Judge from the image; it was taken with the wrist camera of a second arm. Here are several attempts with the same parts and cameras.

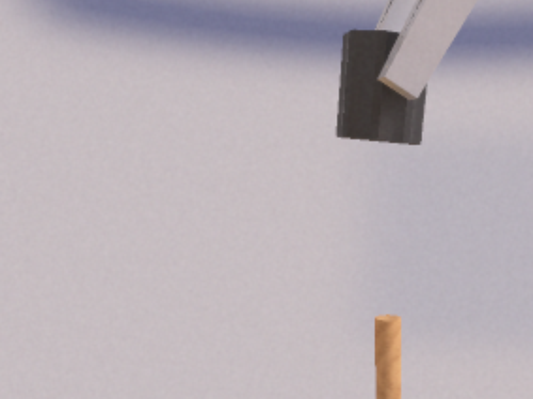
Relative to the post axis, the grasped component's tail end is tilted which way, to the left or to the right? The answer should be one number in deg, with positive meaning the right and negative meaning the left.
5
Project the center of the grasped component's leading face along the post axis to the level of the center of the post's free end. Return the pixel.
(378, 320)
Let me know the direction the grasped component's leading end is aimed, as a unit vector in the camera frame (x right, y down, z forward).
[-0.09, 0.97, 0.23]

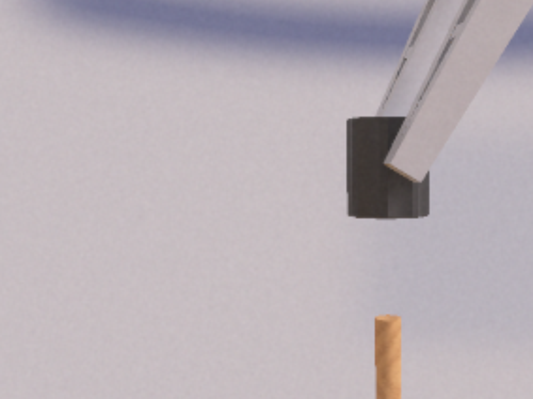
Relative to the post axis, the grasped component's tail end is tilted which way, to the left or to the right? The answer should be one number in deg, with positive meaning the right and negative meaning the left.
0
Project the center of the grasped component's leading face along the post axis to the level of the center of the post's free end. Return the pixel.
(388, 317)
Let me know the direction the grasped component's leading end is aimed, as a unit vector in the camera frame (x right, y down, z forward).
[0.00, 0.98, 0.20]

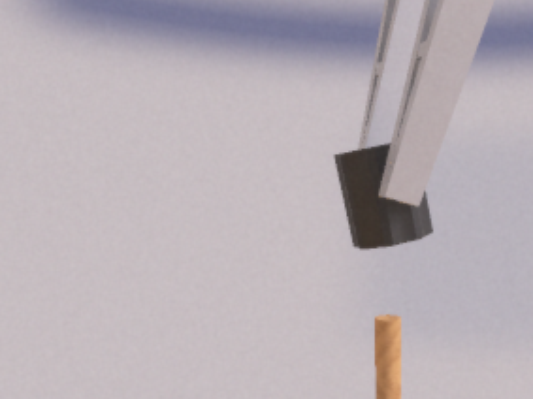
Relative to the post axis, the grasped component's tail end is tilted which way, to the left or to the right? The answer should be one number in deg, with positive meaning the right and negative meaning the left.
-11
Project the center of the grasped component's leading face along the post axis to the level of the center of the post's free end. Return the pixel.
(393, 317)
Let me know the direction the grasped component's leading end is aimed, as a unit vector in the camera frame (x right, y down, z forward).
[0.20, 0.95, 0.22]

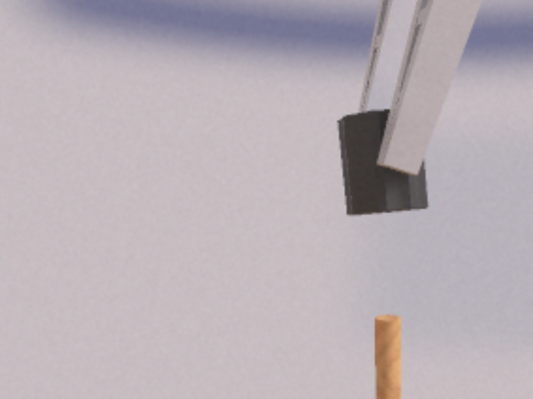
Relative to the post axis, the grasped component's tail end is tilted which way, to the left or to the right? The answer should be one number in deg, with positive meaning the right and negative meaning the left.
-5
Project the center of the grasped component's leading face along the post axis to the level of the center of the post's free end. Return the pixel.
(387, 317)
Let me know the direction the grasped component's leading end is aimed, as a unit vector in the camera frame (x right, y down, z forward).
[0.09, 0.99, 0.12]

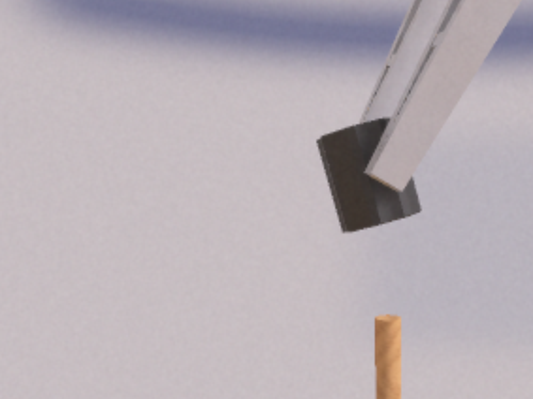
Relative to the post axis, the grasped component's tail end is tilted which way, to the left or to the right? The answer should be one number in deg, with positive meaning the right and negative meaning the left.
-15
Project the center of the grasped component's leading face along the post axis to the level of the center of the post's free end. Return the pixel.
(382, 319)
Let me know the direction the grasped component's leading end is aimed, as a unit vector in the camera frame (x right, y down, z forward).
[0.27, 0.95, 0.16]
